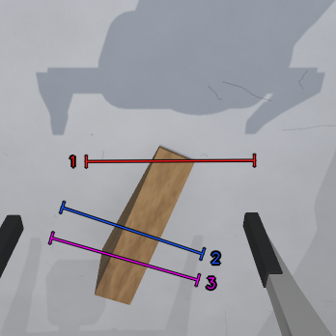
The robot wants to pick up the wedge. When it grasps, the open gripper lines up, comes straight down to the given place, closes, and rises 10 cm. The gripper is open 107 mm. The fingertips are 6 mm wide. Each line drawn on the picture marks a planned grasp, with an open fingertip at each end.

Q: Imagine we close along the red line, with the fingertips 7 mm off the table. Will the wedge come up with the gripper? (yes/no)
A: no
